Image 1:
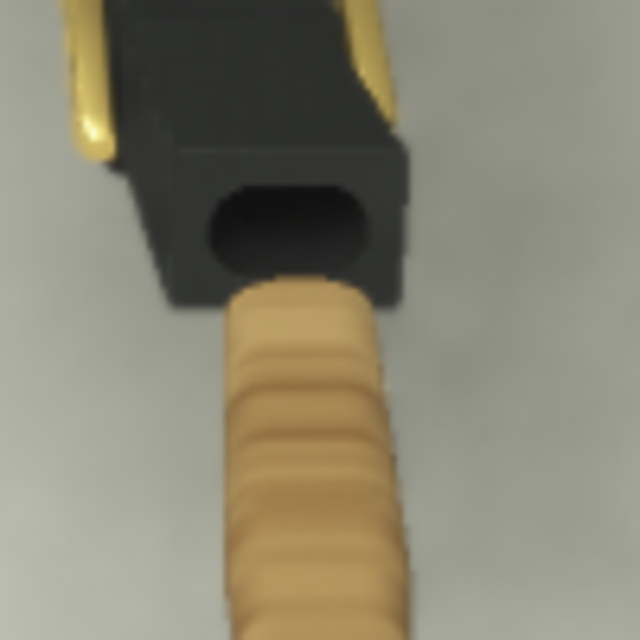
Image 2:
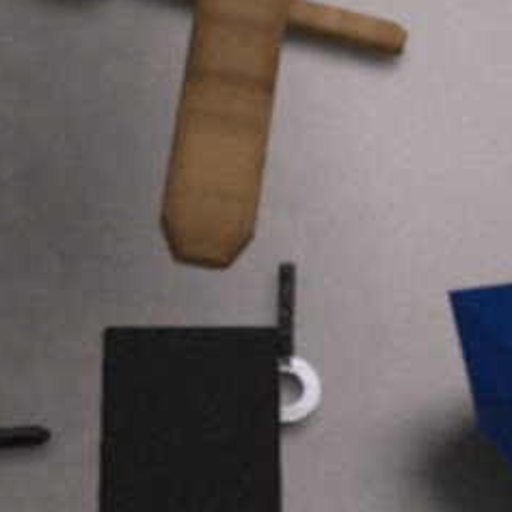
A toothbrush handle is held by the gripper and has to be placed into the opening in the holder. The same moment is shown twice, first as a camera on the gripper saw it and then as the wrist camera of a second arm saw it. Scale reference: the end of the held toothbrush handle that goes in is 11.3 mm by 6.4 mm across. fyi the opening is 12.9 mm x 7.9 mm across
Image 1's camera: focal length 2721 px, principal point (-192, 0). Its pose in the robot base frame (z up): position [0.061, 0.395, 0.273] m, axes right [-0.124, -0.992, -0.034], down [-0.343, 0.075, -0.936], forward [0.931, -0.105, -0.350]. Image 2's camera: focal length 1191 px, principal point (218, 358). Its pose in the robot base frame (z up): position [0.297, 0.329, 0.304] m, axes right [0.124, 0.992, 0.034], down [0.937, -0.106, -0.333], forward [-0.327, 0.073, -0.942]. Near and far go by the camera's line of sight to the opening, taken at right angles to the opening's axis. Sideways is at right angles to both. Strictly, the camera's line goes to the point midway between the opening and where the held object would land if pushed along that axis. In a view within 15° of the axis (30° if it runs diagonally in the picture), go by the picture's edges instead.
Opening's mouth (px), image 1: (288, 231)
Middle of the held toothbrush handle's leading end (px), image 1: (297, 302)
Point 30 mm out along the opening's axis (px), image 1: (362, 388)
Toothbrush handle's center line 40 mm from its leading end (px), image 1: (315, 553)
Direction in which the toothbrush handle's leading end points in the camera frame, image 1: [0.14, -0.28, 0.95]
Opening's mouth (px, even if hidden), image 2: (192, 342)
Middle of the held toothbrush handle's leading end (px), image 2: (201, 262)
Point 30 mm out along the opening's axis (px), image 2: (193, 99)
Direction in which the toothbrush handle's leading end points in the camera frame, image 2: [-0.14, 0.95, -0.27]
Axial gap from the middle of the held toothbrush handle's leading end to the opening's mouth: 10 mm
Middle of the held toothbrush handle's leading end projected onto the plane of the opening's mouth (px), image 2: (200, 347)
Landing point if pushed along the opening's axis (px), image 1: (275, 253)
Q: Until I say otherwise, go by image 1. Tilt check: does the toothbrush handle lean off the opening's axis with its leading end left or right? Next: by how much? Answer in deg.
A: Right, 7.6°
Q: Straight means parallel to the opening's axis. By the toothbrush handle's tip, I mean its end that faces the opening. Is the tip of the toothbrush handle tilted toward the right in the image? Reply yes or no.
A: yes
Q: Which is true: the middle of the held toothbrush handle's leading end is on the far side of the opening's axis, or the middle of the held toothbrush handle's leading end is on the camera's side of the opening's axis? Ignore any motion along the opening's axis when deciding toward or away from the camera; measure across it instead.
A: Far side
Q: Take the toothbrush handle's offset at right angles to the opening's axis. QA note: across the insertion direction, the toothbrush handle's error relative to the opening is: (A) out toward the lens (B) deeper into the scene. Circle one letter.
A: B
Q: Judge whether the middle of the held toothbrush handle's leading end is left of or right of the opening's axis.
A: Left
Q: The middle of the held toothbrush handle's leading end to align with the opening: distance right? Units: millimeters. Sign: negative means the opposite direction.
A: +2
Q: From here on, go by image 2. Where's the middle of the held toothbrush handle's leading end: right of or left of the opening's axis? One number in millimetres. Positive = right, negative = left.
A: +1
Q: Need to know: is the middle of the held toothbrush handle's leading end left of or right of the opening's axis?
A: Right
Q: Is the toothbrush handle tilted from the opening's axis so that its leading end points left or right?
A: Left
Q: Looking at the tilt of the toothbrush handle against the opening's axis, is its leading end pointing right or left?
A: Left
